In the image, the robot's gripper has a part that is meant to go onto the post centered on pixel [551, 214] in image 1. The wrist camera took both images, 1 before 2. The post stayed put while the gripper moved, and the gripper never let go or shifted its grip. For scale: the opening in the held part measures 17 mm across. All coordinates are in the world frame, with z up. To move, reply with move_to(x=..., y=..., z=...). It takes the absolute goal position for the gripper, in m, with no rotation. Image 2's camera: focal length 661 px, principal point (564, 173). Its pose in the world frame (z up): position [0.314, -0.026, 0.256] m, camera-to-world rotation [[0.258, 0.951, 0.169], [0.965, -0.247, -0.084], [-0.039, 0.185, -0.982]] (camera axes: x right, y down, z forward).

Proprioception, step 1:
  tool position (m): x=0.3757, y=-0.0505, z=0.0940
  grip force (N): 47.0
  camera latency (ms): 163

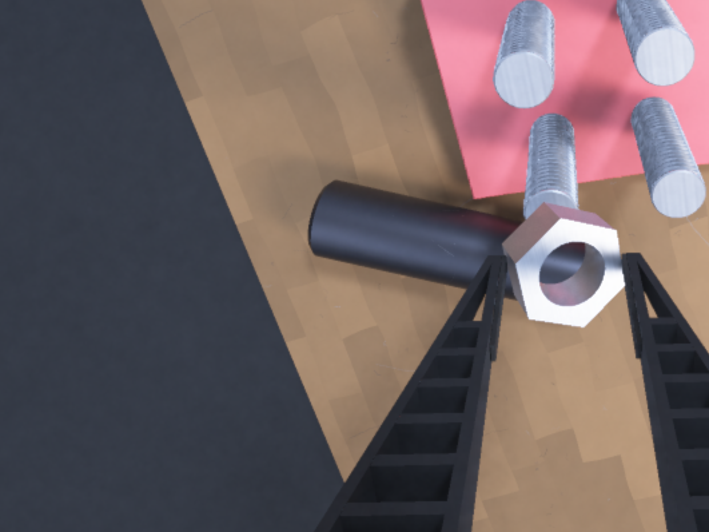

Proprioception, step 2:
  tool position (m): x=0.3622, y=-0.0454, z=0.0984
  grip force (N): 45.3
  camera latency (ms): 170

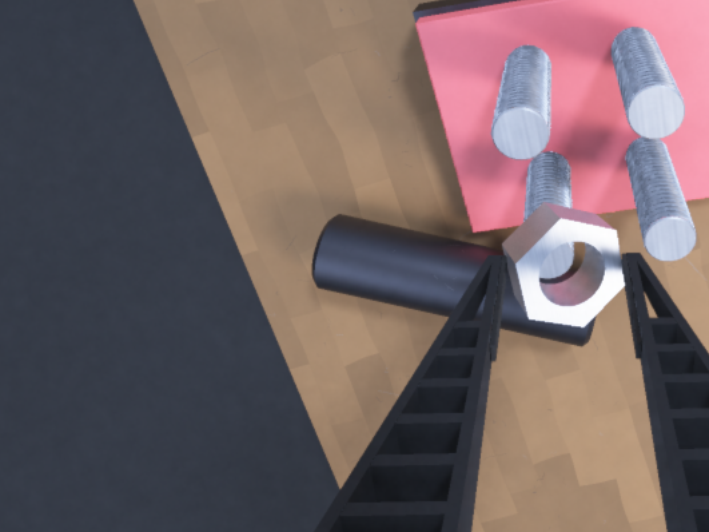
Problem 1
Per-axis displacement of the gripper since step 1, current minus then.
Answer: x=-0.0135, y=0.0051, z=0.0044
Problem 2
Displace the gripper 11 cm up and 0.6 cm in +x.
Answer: move_to(x=0.3682, y=-0.0454, z=0.2084)
